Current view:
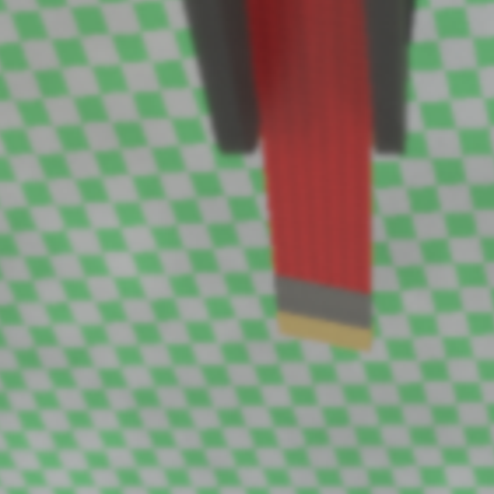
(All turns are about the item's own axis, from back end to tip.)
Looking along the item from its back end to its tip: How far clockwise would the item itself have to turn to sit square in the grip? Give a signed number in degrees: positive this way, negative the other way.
-12
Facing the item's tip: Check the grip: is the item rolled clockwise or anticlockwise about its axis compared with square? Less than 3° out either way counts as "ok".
anticlockwise
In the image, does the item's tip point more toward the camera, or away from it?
away
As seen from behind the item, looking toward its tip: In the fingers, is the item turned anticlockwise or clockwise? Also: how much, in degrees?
clockwise, 12°
